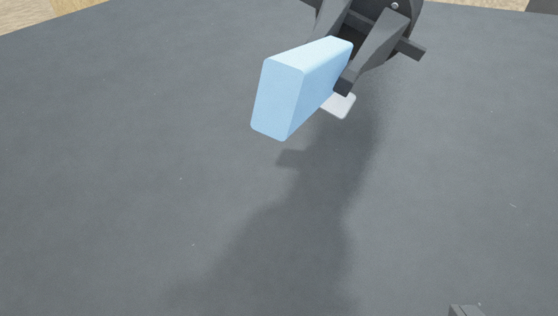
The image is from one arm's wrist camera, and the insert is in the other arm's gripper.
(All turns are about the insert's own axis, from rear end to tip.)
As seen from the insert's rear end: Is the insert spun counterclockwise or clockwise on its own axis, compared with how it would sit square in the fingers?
clockwise
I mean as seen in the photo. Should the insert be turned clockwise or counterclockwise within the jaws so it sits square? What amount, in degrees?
clockwise, 9°
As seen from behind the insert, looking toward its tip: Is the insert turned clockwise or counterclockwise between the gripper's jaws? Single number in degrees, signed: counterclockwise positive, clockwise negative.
-9
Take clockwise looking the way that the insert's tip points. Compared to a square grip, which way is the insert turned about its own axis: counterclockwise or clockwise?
clockwise
